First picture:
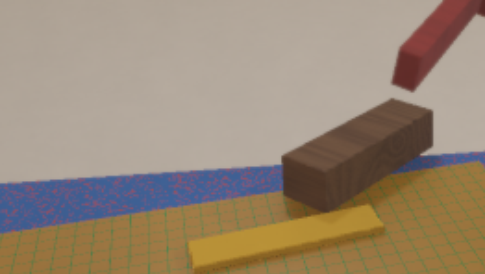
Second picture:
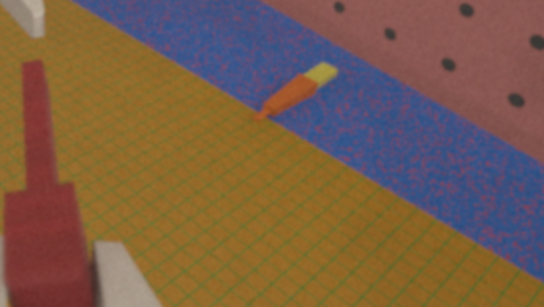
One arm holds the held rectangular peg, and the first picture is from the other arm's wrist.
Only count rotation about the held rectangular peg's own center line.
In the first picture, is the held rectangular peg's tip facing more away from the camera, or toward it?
Toward
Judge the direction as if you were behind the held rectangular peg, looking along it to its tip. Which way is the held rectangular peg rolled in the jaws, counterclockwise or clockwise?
Counterclockwise
